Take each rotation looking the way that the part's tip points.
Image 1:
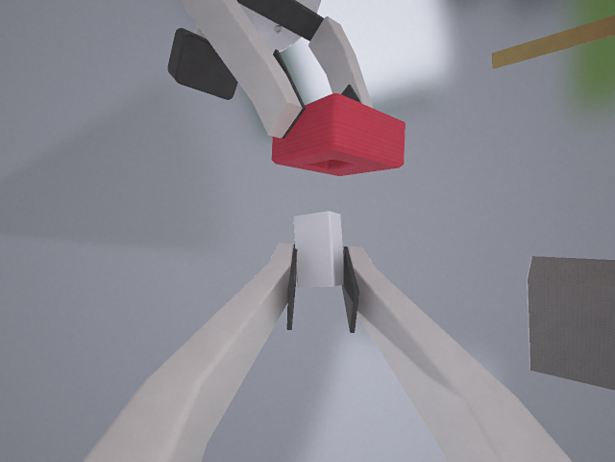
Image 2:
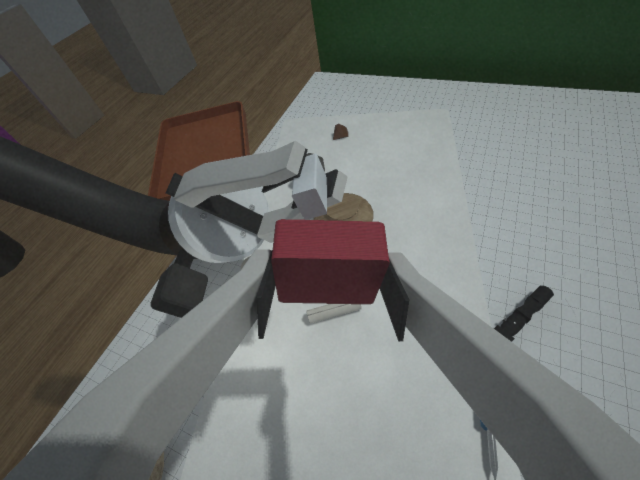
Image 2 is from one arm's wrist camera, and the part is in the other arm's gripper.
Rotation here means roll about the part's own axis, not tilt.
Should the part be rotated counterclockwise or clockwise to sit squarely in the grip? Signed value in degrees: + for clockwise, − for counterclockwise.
29
